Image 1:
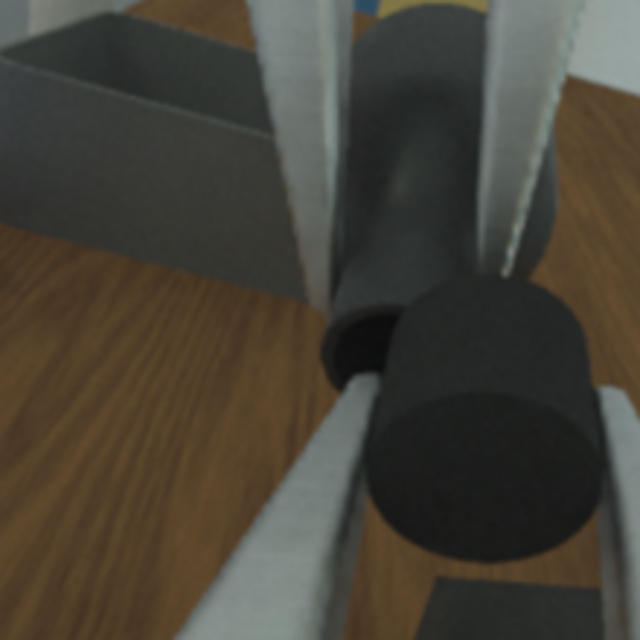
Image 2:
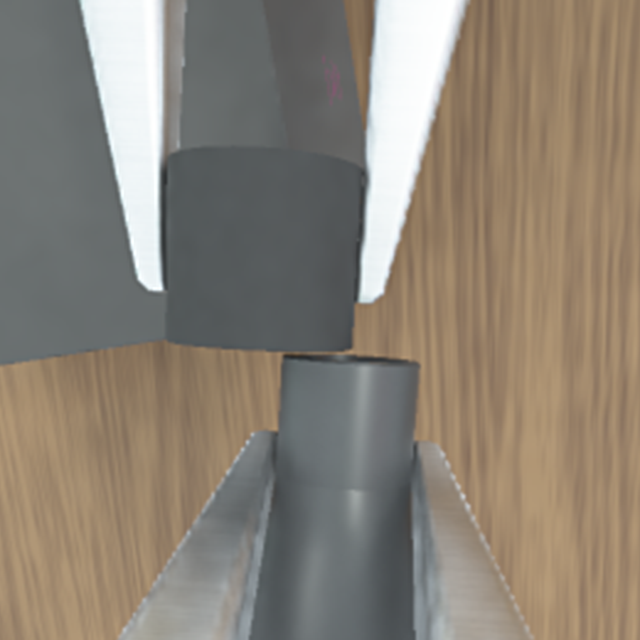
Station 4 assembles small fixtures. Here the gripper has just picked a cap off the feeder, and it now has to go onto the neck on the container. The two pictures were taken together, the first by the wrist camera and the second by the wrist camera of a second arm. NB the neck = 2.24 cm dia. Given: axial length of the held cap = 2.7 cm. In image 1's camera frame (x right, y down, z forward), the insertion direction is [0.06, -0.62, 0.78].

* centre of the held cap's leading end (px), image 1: (489, 358)
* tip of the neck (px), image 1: (393, 363)
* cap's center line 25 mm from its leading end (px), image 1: (484, 475)
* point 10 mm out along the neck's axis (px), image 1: (384, 406)
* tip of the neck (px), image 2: (351, 357)
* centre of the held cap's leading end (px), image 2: (259, 345)
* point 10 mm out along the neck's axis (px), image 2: (355, 294)
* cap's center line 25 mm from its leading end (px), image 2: (265, 178)
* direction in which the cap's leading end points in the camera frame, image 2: [-0.05, 0.98, 0.19]
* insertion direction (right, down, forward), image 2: [-0.06, 0.98, 0.17]
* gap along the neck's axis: 1.2 mm
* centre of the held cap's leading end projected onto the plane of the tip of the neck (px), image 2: (259, 352)
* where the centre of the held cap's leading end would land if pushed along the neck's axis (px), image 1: (489, 353)

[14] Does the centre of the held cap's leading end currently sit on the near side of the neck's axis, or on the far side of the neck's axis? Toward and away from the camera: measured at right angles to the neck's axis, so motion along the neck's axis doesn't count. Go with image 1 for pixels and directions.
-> near side

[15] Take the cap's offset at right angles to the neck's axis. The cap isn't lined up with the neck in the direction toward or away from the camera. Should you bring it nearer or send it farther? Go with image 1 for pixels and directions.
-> Farther

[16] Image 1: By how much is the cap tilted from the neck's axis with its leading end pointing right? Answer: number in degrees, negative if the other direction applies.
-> 0

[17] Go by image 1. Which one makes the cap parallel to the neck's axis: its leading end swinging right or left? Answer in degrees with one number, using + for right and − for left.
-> 0

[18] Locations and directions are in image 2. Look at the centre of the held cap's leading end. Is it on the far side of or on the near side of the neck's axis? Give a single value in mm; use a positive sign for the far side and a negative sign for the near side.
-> -2.1
